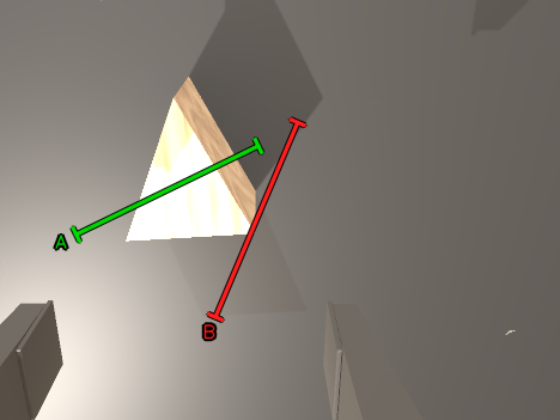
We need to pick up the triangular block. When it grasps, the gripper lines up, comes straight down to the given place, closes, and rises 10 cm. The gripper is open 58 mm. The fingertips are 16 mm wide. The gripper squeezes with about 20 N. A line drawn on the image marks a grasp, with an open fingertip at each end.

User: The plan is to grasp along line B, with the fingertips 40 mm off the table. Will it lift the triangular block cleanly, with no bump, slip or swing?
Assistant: No.
